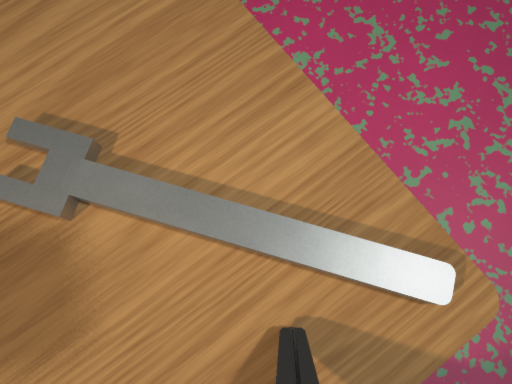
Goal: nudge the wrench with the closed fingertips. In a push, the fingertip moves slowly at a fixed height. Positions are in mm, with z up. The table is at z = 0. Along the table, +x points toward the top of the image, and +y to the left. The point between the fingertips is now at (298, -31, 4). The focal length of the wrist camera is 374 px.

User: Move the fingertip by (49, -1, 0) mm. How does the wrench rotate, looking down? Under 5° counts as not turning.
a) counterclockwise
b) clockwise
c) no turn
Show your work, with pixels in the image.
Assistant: The push goes from (291, 331) to (291, 197).
In the image, it goes mostly up.
The center of mass is at (193, 212).
The push's line passes right of the center of mass.
Pushing up, right of the center of mass, turns it counterclockwise.
Answer: a

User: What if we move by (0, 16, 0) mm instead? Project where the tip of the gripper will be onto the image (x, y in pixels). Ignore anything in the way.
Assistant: (245, 331)

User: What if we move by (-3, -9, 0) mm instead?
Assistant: (317, 341)
